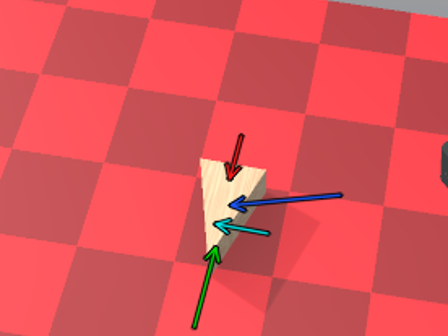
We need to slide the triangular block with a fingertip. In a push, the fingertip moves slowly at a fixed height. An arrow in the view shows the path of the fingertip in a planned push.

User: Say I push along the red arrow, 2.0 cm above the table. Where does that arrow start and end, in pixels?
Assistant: From [241, 135] to [229, 178]

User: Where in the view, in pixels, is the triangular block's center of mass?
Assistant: [225, 204]

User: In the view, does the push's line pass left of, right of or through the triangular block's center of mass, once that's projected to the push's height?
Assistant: Through it

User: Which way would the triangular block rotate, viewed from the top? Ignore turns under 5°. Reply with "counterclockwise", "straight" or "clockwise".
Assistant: straight
